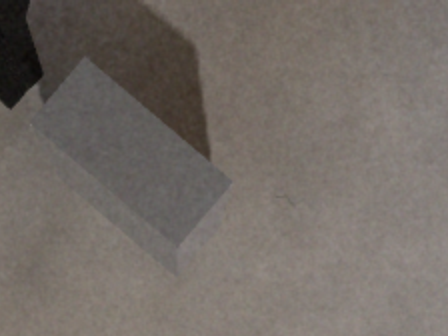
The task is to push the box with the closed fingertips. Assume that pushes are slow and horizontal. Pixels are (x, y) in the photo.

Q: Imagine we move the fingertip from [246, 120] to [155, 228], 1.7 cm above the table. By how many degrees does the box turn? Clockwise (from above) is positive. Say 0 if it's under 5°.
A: 50
